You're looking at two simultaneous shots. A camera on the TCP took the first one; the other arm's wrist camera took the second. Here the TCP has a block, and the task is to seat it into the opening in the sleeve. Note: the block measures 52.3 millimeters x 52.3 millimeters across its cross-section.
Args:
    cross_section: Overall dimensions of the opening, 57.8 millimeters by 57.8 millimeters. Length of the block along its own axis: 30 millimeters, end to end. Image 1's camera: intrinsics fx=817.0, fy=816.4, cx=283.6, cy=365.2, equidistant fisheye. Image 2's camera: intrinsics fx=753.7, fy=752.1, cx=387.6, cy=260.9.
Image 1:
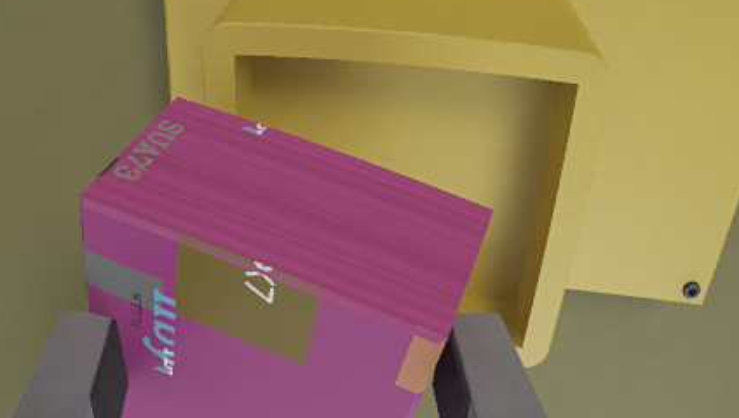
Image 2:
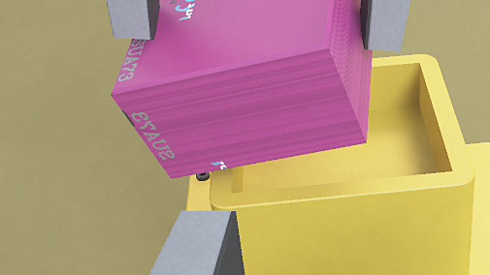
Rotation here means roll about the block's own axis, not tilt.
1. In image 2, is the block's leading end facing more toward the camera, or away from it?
away

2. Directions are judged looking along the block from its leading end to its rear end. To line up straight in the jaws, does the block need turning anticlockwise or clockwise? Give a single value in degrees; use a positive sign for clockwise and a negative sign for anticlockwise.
8

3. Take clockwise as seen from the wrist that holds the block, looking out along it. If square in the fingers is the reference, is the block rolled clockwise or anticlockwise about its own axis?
clockwise
